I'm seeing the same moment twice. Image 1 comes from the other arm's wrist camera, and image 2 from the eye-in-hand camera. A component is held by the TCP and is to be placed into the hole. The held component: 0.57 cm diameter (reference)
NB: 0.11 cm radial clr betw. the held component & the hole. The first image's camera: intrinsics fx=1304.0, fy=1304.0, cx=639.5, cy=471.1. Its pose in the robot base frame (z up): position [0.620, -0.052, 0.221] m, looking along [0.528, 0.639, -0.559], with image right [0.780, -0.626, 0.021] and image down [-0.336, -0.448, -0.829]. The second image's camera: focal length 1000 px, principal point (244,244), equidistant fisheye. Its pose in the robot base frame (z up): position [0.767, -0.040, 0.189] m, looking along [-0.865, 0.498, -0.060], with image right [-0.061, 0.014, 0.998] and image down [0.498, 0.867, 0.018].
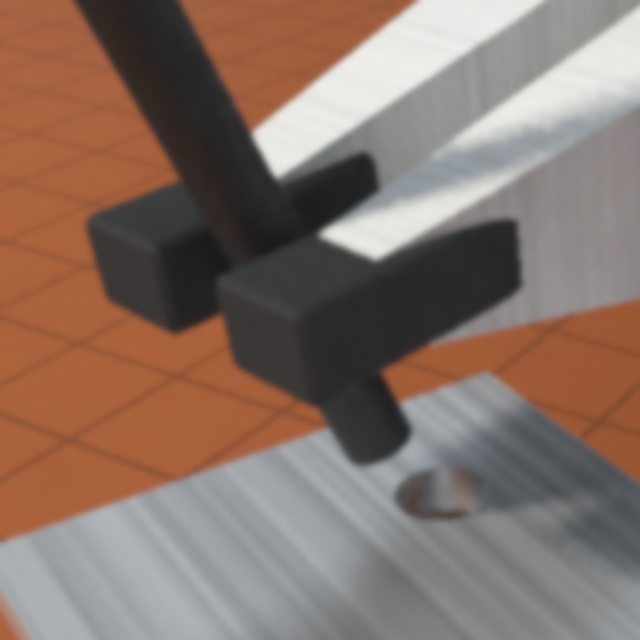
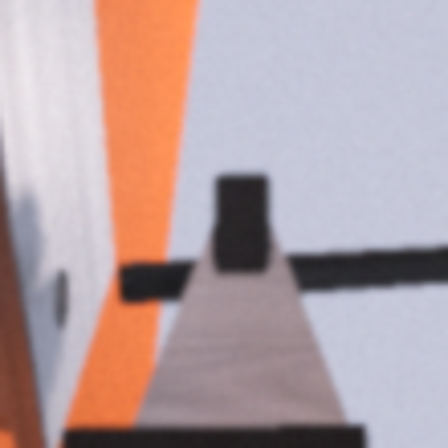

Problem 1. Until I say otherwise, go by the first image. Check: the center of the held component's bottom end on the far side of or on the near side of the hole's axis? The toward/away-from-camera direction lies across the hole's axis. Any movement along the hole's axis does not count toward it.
near side
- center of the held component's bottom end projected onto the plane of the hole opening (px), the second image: (70,282)
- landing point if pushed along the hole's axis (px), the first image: (386,510)
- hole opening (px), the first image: (441,493)
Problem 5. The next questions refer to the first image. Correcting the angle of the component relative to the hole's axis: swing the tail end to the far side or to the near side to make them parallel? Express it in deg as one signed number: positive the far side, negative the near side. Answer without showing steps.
3.1
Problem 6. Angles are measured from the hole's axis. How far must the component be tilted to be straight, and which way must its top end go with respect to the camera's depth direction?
3.1 degrees, top end away from the camera
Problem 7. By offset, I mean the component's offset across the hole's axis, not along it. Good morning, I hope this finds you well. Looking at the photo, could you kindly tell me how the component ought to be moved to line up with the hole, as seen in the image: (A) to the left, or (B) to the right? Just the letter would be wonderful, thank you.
B
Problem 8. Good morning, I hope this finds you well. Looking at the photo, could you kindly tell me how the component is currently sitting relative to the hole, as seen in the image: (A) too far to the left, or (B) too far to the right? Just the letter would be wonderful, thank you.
A
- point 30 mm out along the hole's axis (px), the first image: (414,145)
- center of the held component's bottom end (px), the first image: (379,441)
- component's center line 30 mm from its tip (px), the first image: (184,100)
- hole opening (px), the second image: (62,298)
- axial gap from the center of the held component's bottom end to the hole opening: 7 mm
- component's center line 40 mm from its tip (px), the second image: (403,267)
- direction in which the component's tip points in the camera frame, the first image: [0.30, 0.72, 0.63]
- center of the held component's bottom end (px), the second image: (120,284)
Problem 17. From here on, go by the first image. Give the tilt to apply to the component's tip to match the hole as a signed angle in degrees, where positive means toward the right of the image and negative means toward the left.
-19.4°
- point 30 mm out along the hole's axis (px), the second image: (300,304)
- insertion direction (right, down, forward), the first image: [-0.02, 0.83, 0.56]
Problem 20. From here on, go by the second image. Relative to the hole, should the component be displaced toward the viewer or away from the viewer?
Toward the viewer
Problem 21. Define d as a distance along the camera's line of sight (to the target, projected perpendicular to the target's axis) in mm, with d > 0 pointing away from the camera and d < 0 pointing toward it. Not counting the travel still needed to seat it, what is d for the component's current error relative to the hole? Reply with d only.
4
